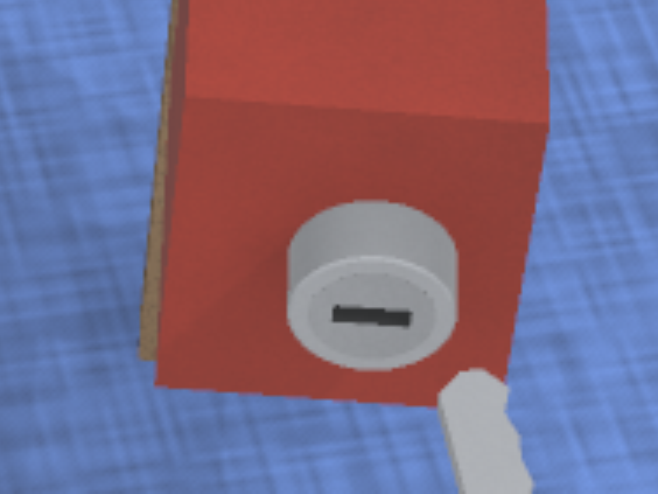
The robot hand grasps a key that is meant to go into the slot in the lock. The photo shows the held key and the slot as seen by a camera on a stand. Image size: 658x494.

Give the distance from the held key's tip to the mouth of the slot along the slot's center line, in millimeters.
9.6 mm

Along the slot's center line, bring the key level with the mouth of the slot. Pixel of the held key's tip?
(469, 314)

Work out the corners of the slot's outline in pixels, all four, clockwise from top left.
(333, 304), (412, 310), (409, 327), (331, 321)

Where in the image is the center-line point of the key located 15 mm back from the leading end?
(498, 480)

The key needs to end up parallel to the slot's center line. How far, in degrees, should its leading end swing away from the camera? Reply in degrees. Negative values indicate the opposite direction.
+1.8

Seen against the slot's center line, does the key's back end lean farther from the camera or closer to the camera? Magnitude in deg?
Farther, 1.8°

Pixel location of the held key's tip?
(470, 377)

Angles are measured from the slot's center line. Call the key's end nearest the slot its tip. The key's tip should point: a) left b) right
b

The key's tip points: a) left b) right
a

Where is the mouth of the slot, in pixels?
(371, 316)

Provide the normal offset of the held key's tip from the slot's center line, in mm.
11.3 mm
